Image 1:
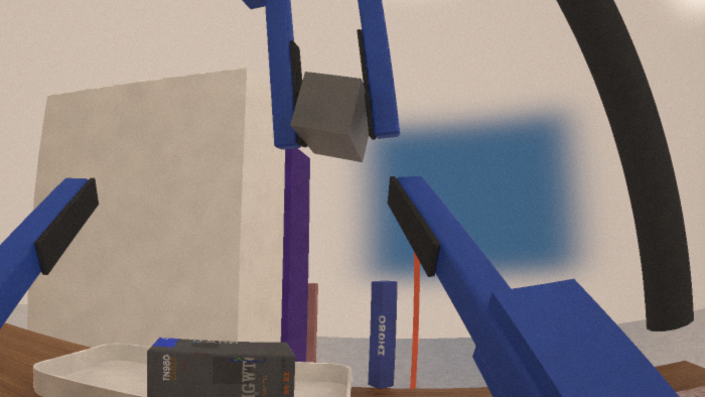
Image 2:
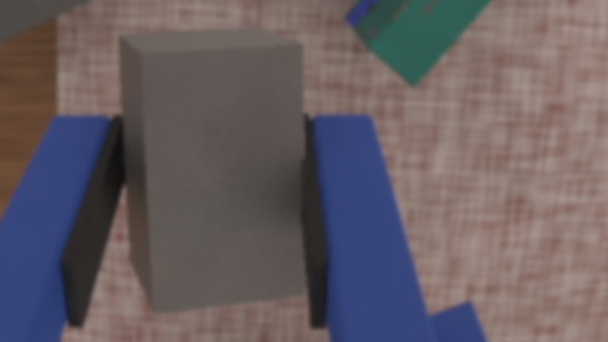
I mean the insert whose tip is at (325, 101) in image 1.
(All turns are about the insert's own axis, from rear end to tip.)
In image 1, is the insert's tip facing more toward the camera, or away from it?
Toward
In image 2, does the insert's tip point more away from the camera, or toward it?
Away
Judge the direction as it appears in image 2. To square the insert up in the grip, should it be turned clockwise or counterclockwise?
Clockwise
